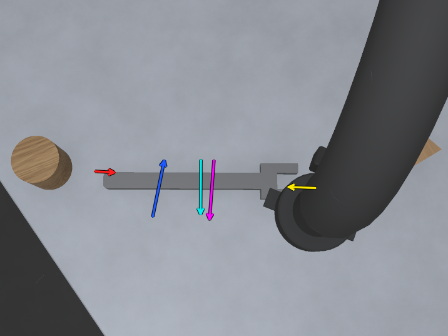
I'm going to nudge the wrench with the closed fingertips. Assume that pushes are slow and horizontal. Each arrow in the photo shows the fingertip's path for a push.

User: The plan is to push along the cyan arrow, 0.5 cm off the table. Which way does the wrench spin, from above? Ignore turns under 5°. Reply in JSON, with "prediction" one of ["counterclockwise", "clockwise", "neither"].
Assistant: {"prediction": "counterclockwise"}
